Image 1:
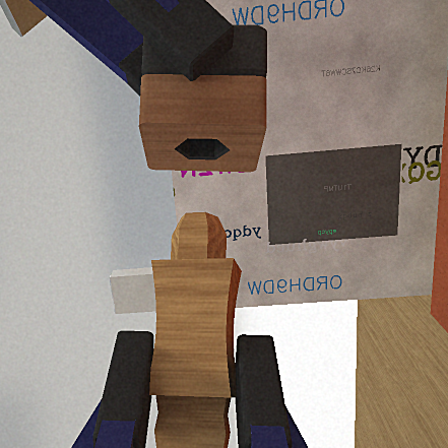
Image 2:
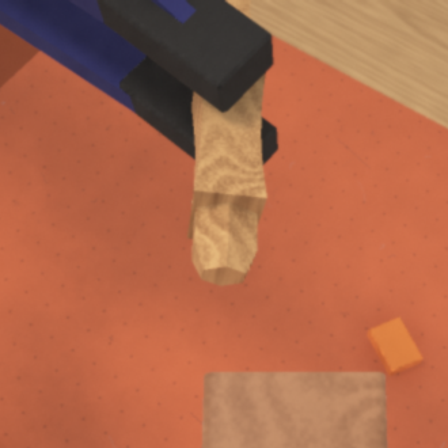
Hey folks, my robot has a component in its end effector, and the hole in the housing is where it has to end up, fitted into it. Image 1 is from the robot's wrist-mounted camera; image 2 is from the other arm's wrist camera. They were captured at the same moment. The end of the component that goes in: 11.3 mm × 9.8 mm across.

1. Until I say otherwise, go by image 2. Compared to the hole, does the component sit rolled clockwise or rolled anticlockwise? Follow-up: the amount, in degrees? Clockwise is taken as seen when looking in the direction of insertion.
Anticlockwise, 12°
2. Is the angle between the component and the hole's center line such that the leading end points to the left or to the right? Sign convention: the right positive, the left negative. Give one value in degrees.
0
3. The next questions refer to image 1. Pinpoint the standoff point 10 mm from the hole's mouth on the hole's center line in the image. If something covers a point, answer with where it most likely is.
[200, 191]
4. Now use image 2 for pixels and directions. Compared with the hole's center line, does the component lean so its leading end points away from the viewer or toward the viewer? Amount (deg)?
0°
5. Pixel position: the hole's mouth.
[294, 396]
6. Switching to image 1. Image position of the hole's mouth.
[202, 149]
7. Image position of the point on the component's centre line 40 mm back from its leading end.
[193, 419]
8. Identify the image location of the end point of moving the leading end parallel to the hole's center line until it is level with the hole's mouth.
[202, 126]
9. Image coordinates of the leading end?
[199, 217]
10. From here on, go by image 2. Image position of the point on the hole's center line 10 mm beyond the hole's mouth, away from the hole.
[294, 334]
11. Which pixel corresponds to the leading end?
[223, 276]
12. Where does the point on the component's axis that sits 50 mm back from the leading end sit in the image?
[229, 11]
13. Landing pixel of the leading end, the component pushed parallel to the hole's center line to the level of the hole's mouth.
[220, 396]
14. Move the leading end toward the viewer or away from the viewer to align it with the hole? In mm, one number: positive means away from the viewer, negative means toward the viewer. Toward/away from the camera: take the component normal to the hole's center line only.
0
